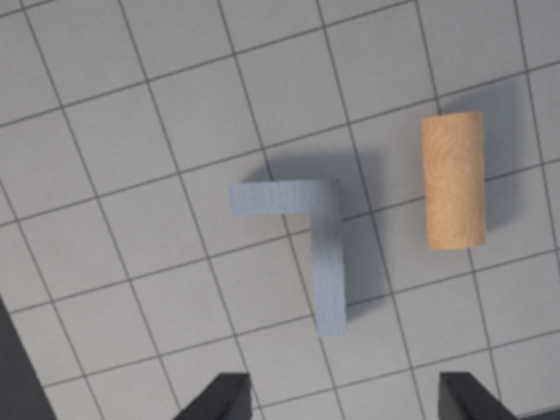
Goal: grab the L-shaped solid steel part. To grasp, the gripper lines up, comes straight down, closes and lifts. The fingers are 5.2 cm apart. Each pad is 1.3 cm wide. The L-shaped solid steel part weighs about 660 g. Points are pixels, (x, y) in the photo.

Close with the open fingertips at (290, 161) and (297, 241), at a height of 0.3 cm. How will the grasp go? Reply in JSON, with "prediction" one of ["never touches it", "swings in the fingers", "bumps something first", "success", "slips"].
{"prediction": "success"}
